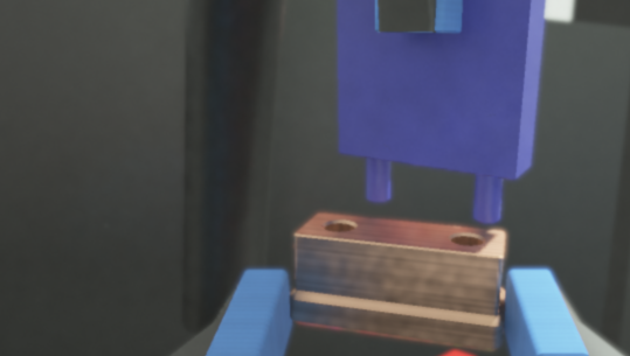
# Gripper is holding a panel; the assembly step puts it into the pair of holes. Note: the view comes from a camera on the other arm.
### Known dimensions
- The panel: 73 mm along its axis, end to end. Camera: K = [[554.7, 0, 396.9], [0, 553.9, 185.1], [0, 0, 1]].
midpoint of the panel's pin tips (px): (429, 209)
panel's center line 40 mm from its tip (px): (435, 58)
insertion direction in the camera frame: [-0.03, 0.96, 0.26]
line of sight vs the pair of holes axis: 69.8 degrees
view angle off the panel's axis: 70.3 degrees
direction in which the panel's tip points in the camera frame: [-0.02, 0.95, 0.30]
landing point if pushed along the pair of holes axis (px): (429, 214)

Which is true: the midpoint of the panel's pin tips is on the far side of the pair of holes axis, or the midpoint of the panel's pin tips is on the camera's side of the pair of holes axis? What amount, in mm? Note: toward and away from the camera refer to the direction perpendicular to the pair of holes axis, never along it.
far side, 15.1 mm

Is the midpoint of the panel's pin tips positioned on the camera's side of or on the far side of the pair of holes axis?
far side

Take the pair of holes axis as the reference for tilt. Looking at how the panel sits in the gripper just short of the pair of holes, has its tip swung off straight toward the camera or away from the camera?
Its tip has swung 2.0° away from the camera.

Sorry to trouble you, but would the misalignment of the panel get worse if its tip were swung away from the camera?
Yes

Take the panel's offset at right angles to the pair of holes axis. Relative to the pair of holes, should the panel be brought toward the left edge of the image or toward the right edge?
It should be brought toward the left edge.

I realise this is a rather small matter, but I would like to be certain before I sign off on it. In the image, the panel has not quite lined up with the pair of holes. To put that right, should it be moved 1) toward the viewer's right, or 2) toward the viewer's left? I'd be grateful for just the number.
2

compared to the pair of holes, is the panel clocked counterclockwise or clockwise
clockwise

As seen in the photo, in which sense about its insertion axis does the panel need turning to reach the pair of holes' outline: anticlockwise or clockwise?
anticlockwise

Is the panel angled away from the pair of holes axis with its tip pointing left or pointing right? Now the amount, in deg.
right, 0.6 degrees
